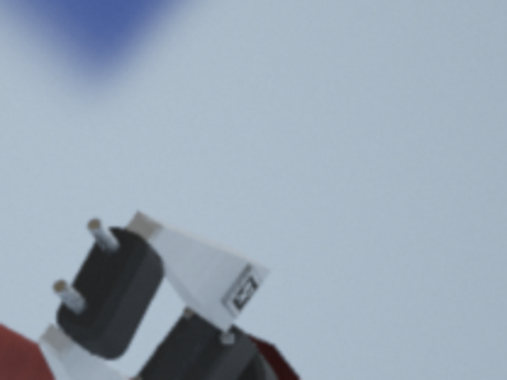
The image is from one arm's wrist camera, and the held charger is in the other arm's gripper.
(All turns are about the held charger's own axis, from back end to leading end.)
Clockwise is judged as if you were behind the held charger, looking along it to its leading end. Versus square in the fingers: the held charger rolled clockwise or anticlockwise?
Clockwise
